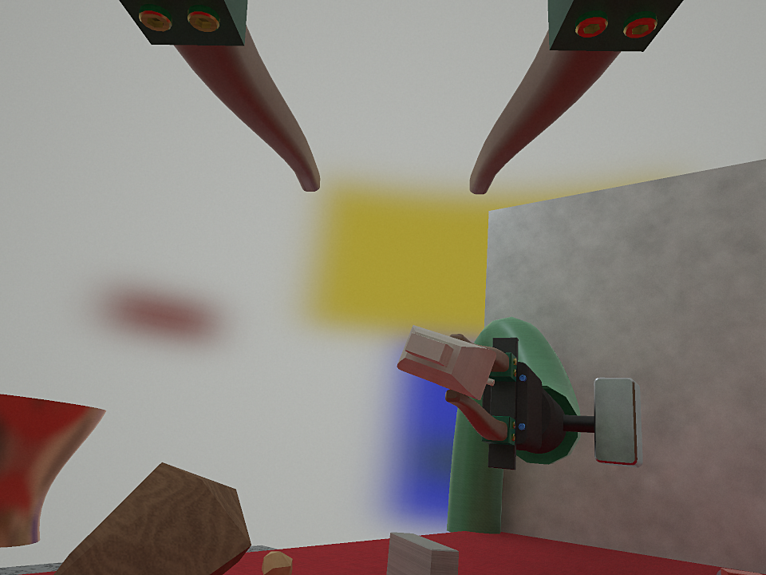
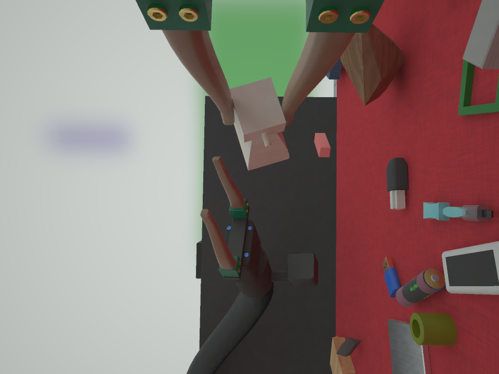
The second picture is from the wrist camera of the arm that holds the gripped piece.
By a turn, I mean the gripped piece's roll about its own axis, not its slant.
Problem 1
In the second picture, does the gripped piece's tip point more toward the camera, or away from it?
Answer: Away

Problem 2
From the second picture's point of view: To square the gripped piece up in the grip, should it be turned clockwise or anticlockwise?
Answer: Clockwise

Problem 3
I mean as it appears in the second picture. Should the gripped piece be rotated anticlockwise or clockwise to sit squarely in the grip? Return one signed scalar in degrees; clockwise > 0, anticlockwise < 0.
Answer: 18

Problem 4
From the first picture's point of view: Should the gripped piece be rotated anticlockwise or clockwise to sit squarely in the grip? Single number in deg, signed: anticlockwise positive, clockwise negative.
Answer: 18

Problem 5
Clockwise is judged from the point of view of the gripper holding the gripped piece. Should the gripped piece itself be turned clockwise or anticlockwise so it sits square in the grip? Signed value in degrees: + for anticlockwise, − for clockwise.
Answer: -18
